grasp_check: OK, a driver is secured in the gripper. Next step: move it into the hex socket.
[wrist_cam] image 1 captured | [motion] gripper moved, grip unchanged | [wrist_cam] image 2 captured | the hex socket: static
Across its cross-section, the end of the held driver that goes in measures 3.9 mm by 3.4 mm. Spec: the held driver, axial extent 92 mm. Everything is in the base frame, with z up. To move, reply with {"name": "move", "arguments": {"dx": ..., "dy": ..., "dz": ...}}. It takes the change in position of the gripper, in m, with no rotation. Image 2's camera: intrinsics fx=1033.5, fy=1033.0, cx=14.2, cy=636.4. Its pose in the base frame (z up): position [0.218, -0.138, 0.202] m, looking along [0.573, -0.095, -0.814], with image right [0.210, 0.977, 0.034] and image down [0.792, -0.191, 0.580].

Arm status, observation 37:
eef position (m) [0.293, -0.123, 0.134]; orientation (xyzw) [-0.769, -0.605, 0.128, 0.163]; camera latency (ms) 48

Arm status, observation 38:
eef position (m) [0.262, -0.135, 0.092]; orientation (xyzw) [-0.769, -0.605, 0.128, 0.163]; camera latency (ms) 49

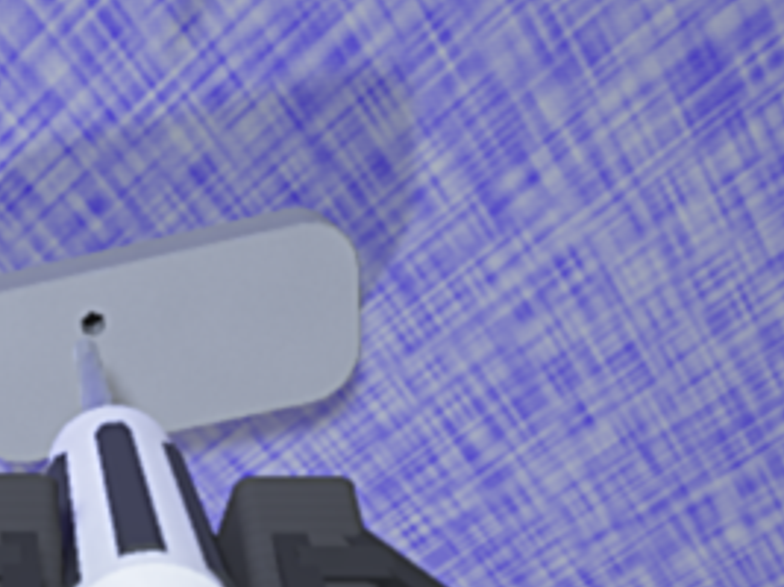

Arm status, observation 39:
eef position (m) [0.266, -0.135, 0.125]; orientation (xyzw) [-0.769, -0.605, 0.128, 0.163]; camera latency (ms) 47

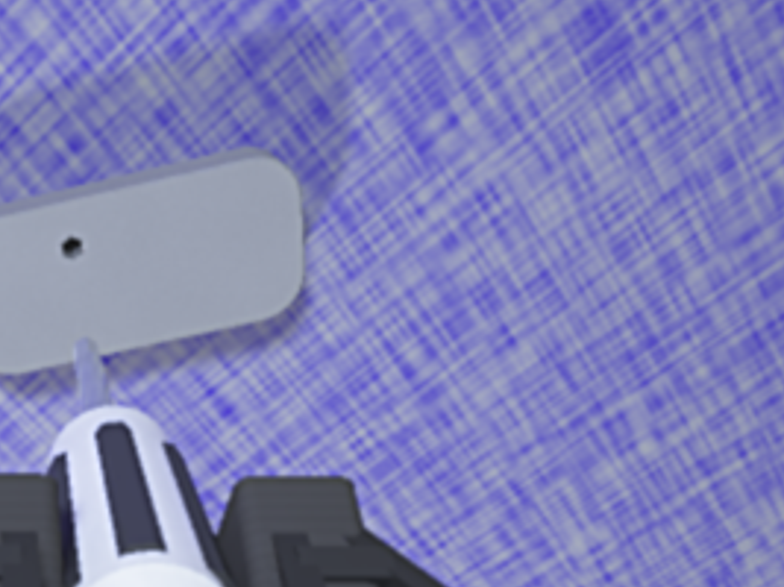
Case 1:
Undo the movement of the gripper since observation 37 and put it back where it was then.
{"name": "move", "arguments": {"dx": 0.027, "dy": 0.012, "dz": 0.009}}
